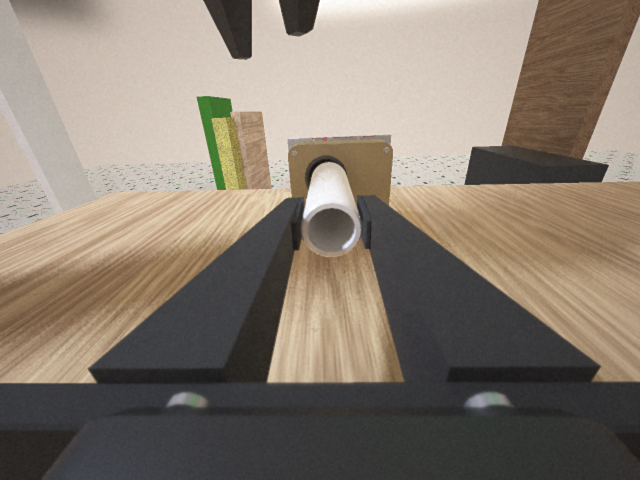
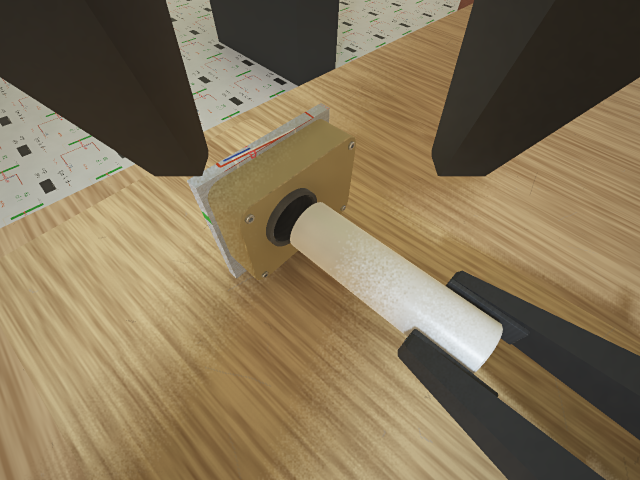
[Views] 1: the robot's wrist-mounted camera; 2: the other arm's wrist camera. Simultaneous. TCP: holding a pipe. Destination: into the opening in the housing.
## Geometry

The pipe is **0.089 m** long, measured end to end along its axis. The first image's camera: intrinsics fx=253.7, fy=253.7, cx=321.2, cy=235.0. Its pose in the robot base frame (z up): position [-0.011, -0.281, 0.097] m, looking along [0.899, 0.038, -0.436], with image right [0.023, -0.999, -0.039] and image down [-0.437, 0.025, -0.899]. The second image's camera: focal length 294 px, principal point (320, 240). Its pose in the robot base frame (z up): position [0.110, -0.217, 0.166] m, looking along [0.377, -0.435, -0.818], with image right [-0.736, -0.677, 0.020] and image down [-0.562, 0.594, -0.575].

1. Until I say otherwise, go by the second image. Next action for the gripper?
Move the pipe 2.1 mm toward the bottom of the picture and 1.1 mm toward the viewer. Then push it straight in.
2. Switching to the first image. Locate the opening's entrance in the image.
(325, 178)
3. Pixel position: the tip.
(329, 180)
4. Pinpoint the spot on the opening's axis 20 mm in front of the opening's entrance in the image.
(325, 184)
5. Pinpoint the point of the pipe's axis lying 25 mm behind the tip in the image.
(329, 189)
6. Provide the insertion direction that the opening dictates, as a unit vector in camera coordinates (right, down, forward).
[0.02, -0.44, 0.90]
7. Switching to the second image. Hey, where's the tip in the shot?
(308, 225)
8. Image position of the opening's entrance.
(295, 220)
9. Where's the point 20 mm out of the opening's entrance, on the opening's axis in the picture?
(325, 242)
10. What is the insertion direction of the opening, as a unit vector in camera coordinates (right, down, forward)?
[-0.74, -0.56, 0.38]
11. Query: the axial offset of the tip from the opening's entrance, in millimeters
7.1
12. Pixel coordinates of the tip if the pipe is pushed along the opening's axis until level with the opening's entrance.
(298, 217)
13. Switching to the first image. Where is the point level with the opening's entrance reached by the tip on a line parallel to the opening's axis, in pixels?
(329, 177)
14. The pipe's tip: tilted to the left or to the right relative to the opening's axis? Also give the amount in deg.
0 deg
